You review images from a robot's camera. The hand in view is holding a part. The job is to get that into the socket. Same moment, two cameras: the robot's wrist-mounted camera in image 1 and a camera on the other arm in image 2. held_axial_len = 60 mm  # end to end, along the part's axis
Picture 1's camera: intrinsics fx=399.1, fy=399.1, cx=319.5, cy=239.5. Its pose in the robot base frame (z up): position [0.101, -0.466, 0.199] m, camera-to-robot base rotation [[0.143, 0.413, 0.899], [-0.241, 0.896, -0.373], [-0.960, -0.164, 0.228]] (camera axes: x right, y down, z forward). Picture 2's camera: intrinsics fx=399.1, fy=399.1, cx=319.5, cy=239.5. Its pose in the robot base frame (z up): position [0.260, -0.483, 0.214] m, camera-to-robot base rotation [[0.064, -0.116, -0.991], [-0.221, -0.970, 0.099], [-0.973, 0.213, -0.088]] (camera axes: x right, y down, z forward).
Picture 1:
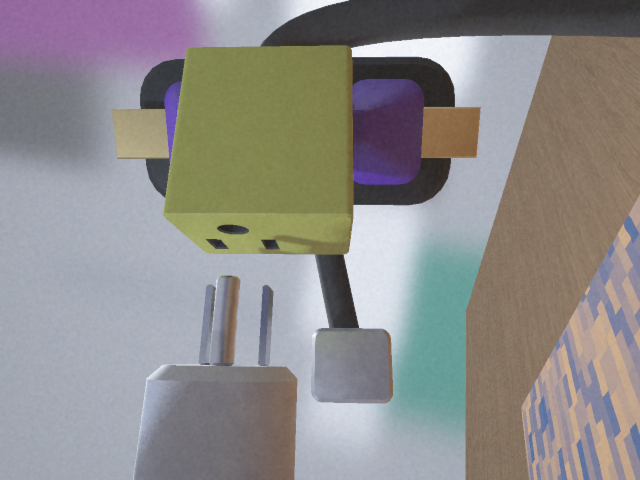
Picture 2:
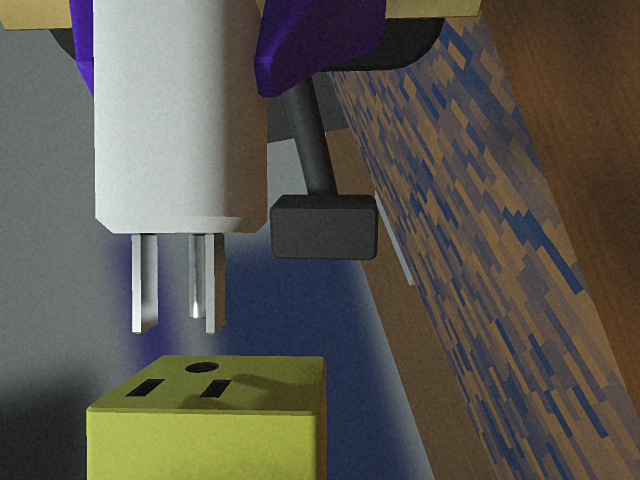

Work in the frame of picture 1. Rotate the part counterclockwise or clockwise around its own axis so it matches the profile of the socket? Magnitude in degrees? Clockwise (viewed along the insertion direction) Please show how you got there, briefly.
Across its tip, its midline runs from (203, 282) to (268, 283)
Matched to the socket, that would run from (203, 282) to (268, 283)
So it's rolled about 0°
Answer: 0°
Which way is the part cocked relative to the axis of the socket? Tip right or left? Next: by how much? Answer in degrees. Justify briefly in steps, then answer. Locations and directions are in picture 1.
Tip at (235, 282)
30 mm back along its center line: (223, 433)
If it were straight, that would be at (223, 433)
The difference has a component of 0.0 px right
At about 5.21 px/mm, that's 0.0 / 5.21 = 0.0 mm
Its back end leans asin(0.0 / 30) = 0° that way
Answer: 0°
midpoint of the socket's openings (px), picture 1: (239, 238)
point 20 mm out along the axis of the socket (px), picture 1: (232, 328)
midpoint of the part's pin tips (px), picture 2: (191, 323)
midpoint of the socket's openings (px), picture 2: (191, 377)
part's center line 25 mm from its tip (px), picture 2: (190, 192)
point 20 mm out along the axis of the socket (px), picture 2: (191, 272)
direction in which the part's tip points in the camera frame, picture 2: [0.00, 1.00, 0.01]
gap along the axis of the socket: 10.3 mm
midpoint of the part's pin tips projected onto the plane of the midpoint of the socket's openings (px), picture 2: (191, 377)
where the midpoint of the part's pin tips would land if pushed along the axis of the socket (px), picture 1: (239, 238)
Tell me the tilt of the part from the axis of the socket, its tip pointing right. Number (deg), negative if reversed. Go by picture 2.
0
